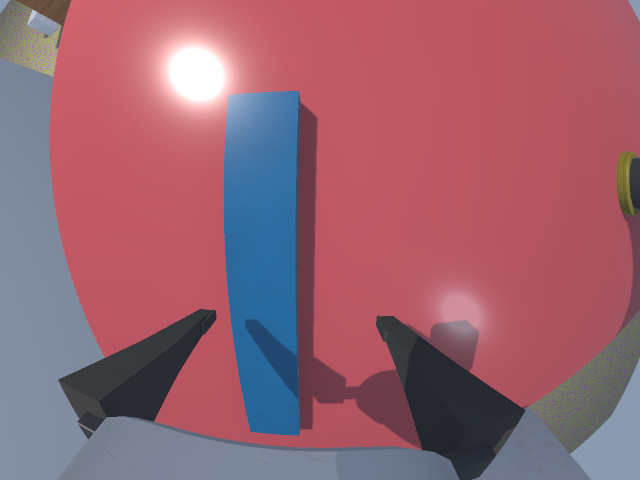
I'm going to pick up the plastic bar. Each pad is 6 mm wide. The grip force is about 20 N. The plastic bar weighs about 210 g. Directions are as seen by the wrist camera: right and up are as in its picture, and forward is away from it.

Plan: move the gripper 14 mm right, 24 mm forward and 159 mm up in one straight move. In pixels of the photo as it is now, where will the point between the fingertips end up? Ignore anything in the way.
[320, 75]

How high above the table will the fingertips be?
-2 mm

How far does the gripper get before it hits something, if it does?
About 93 mm

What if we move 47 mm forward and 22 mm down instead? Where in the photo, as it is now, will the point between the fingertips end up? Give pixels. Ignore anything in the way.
[301, 329]

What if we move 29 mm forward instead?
[298, 306]
